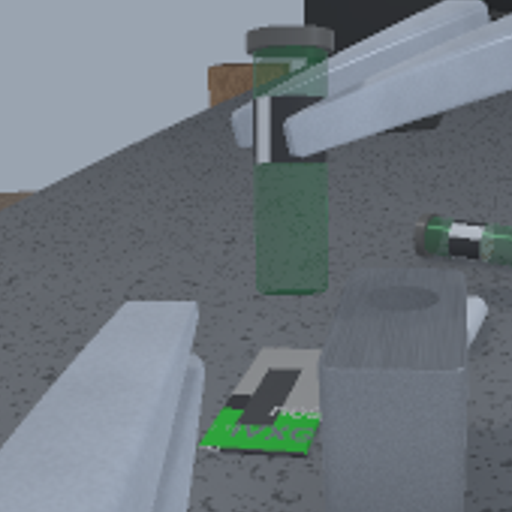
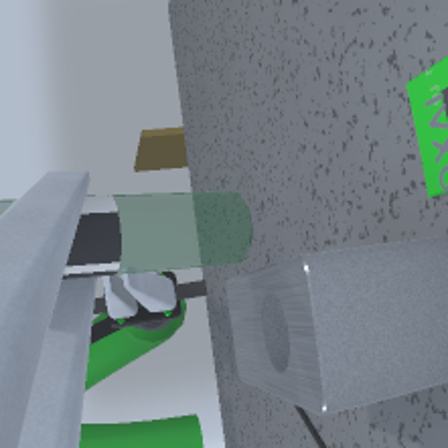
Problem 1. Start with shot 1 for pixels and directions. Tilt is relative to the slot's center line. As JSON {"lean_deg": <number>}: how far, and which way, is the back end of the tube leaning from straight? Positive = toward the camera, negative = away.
{"lean_deg": -13.5}

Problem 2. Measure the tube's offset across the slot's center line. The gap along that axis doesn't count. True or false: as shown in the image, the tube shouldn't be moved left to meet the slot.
True

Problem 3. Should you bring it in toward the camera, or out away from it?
Out away from it

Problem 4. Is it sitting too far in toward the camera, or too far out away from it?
Too far in toward the camera

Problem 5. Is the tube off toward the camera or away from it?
toward
